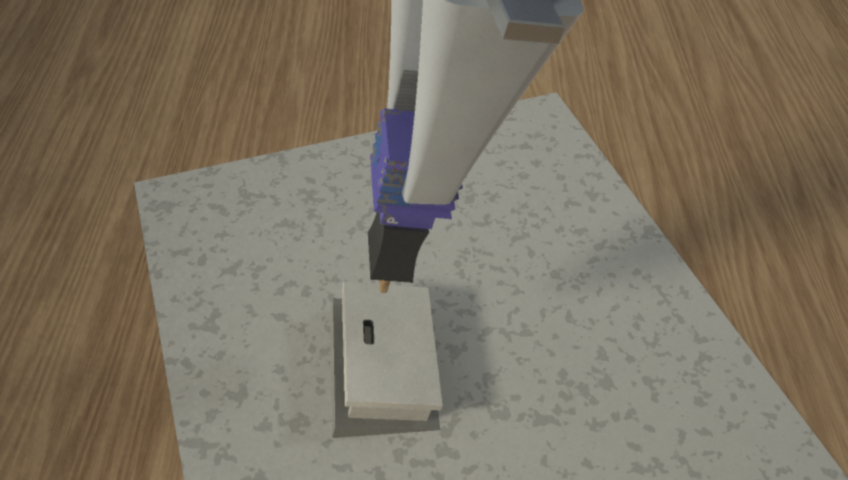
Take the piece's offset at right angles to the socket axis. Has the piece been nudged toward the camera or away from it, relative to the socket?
Away from it

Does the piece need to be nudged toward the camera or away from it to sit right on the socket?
Toward it

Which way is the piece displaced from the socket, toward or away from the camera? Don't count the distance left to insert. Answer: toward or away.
away

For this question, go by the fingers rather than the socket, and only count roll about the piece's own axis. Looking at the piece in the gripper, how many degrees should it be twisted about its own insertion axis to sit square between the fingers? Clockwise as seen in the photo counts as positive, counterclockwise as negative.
-5°

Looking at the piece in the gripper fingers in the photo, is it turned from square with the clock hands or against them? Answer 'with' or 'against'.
with

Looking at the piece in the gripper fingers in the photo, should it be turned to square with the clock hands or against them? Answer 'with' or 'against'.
against
